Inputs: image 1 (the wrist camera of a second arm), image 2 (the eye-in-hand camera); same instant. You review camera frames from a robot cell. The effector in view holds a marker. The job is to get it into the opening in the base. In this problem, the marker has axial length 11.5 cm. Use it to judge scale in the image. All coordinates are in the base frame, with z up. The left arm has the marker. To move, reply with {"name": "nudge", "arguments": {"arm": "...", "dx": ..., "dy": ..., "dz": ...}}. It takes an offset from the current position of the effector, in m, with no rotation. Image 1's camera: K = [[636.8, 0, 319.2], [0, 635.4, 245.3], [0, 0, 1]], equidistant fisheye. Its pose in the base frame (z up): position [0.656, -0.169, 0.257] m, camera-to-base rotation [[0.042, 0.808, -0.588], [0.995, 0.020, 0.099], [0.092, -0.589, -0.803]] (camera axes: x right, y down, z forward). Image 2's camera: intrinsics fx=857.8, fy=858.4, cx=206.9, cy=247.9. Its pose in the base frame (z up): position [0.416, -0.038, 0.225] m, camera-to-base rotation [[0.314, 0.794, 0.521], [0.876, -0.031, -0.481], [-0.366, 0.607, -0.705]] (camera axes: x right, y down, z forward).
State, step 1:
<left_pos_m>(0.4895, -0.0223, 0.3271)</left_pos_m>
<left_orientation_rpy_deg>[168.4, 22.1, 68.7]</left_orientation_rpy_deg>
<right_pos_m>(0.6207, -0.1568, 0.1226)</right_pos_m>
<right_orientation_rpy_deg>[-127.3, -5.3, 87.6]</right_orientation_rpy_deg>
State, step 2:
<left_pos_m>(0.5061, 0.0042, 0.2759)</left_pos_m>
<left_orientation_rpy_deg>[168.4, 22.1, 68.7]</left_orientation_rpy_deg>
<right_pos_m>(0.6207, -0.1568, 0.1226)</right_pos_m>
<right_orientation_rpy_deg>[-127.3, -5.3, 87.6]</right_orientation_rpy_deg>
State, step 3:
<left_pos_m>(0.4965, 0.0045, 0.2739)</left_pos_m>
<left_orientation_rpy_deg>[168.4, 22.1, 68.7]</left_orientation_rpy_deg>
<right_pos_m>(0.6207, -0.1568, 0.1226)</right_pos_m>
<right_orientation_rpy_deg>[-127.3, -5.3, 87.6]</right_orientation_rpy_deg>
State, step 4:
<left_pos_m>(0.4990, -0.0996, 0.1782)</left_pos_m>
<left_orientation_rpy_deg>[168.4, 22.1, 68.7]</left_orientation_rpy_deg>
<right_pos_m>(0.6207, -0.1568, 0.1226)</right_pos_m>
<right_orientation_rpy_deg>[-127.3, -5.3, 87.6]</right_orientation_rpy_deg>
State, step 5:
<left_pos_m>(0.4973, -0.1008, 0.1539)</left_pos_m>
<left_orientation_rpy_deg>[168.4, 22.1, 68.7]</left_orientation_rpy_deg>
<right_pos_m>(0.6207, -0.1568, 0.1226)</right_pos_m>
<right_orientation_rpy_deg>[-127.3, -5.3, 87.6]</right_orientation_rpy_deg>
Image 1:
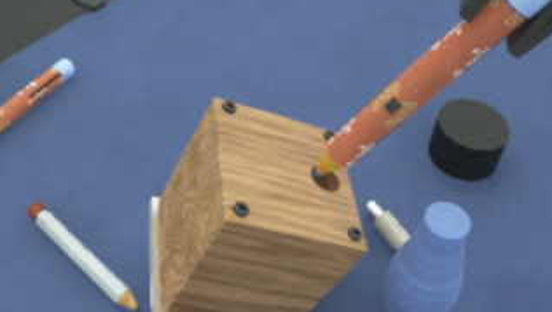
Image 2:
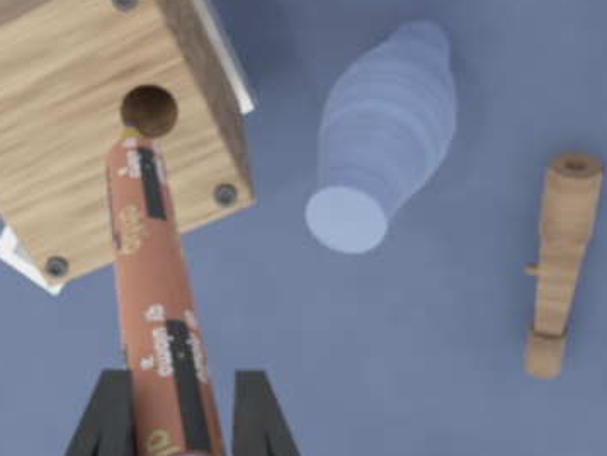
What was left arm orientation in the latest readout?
[168.4, 22.1, 68.7]
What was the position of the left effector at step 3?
(0.4965, 0.0045, 0.2739)
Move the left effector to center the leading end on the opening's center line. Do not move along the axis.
{"name": "nudge", "arguments": {"arm": "left", "dx": -0.0015, "dy": 0.0050, "dz": -0.0024}}
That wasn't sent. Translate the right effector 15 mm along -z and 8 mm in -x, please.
{"name": "nudge", "arguments": {"arm": "right", "dx": -0.0080, "dy": 0.0000, "dz": -0.0150}}
